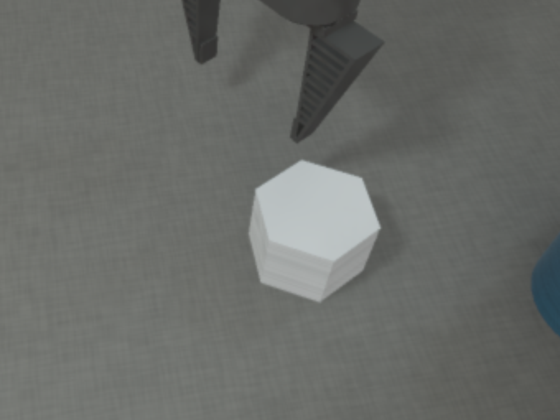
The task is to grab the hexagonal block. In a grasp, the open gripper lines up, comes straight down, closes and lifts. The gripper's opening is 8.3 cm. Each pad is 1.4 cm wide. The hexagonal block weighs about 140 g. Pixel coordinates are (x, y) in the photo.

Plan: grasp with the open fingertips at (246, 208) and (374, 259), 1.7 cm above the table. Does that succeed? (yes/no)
yes
